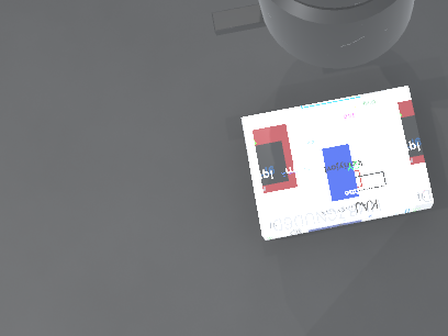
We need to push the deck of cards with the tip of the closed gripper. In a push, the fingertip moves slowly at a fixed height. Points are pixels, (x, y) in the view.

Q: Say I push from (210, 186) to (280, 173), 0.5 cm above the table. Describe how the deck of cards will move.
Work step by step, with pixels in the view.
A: In the view, it goes mostly right.
The center of mass is at (336, 163).
The push's line passes through the center of mass.
Pushing right, through the center of mass, slides it with almost no turn.
Answer: It slides along with almost no turn.
